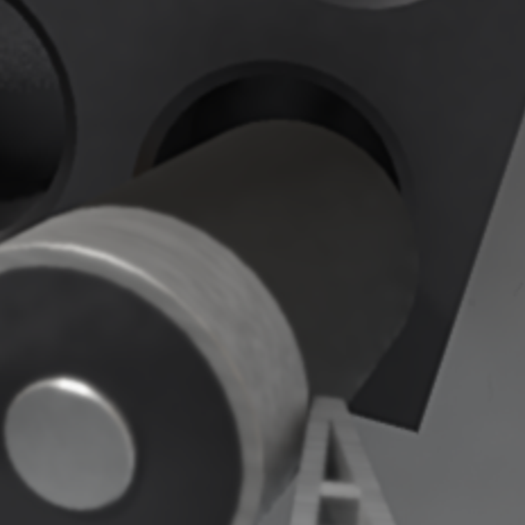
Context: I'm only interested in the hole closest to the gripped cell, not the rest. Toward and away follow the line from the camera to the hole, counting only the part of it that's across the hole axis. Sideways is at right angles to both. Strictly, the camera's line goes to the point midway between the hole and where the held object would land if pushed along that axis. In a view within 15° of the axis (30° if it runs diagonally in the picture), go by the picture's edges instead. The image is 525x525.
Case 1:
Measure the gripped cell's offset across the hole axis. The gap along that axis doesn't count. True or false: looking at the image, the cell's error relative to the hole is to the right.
True
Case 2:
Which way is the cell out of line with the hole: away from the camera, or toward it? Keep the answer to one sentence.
It is out of line away from the camera.
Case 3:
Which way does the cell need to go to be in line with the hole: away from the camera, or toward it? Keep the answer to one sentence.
It needs to go toward the camera.
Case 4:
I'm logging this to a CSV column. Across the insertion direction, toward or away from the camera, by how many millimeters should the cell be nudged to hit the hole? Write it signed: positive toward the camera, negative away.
1.0
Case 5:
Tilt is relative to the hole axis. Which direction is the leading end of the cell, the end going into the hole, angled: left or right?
right
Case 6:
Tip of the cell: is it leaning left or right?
Right.
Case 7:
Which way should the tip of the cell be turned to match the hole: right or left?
Left
